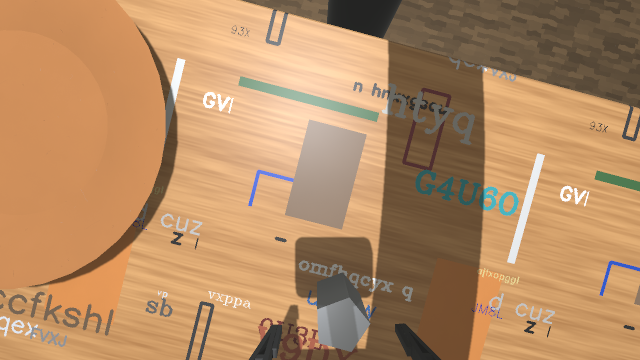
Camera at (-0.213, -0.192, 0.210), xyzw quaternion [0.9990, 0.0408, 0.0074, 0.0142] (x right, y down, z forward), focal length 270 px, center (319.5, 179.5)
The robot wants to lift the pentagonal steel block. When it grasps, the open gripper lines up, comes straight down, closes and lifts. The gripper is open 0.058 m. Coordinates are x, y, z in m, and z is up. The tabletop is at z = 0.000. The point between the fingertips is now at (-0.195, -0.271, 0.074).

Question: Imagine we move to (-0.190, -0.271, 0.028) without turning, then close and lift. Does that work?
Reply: No.

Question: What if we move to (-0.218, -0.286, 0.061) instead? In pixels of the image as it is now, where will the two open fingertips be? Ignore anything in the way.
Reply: (242, 339) and (346, 338)

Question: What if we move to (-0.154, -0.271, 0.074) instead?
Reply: (363, 333) and (474, 331)

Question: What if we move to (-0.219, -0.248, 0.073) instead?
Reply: (239, 279) and (352, 278)

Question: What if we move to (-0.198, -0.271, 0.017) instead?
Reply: (288, 282) and (368, 281)

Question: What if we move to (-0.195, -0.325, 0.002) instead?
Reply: (288, 342) and (362, 341)

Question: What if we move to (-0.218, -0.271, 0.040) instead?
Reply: (254, 295) and (345, 294)

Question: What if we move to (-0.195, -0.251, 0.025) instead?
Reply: (293, 258) and (376, 258)
